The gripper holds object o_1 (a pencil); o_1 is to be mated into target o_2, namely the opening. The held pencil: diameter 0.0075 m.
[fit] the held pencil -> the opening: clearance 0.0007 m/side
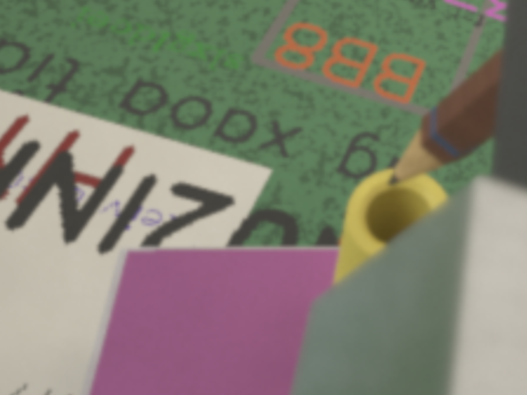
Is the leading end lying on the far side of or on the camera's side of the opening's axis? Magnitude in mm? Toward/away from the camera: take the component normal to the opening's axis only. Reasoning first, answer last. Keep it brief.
Leading end at (389, 183), opening at (399, 213)
Gap along the axis ≈ 7.9 mm
Pushed straight in, it lands at (382, 211)
Its miss has a component of 1.8 px towards the camera
Scale that way ≈ 6.76 px/mm
Offset = 1.8 / 6.76 = 0.3 mm
Final answer: 0.3 mm to the camera's side
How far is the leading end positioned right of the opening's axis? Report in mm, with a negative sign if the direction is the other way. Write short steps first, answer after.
Leading end at (389, 183), opening at (399, 213)
Gap along the axis ≈ 7.9 mm
Pushed straight in, it lands at (382, 211)
Its miss has a component of 16.8 px left
Scale that way ≈ 7.43 px/mm
Offset = 16.8 / 7.43 = 2.3 mm
Final answer: -2.3
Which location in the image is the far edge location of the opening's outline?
(407, 184)
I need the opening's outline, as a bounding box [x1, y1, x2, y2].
[365, 184, 432, 243]
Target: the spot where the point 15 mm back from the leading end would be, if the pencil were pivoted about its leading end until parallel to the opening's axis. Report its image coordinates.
(405, 121)
